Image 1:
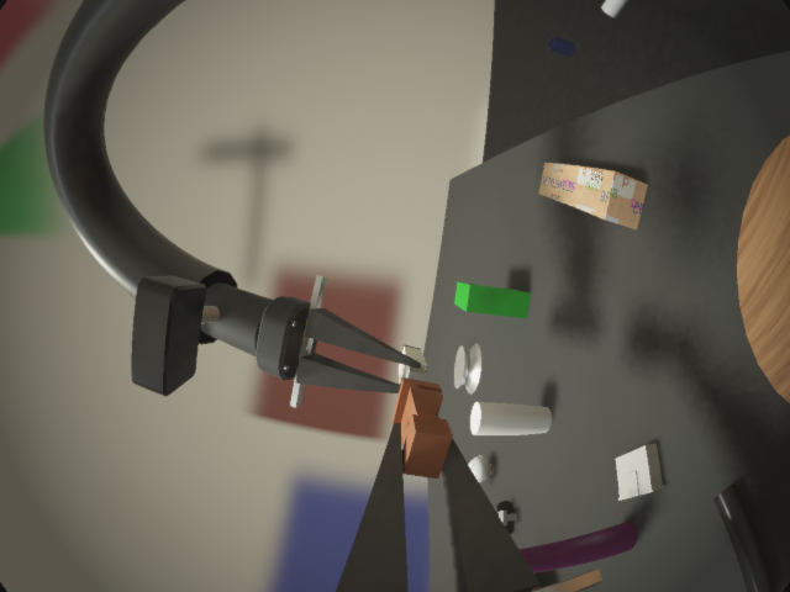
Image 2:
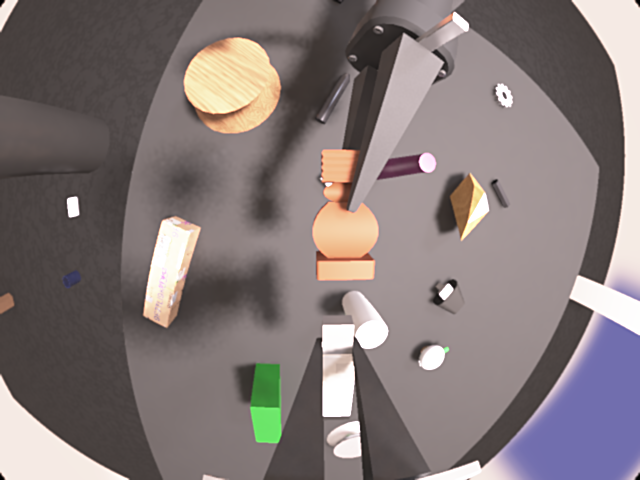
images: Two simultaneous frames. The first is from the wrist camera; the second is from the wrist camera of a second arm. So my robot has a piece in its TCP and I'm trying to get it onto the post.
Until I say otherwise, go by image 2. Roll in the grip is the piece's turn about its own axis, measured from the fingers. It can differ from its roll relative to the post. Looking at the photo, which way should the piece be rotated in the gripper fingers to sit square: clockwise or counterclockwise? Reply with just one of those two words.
counterclockwise
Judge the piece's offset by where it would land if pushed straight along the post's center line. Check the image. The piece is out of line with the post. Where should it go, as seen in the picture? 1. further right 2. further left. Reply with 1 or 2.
2
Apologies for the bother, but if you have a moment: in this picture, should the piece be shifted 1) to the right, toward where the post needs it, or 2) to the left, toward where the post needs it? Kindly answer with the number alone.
2
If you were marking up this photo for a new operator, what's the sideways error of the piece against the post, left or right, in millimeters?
Right, 2 mm
